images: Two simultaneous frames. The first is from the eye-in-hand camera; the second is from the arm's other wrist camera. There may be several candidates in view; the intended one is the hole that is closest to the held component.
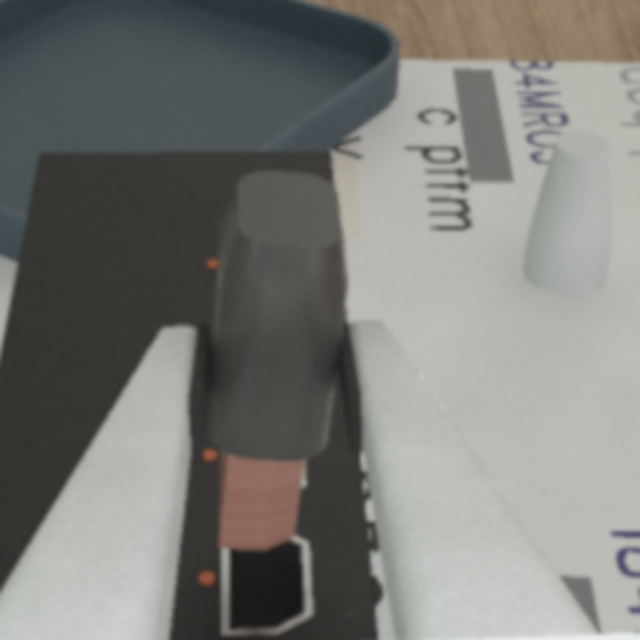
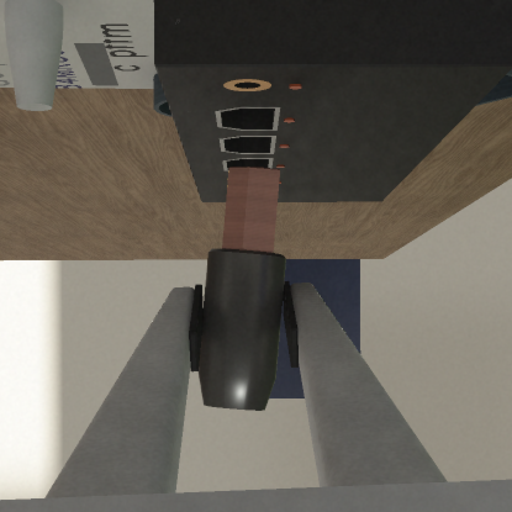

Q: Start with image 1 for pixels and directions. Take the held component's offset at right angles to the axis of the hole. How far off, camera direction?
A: 4 mm too far from the camera.

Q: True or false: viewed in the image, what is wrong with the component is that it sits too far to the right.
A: False

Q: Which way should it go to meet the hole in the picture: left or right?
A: Right

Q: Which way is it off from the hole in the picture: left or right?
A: Left

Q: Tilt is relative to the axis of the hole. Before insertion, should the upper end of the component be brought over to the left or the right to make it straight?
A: left
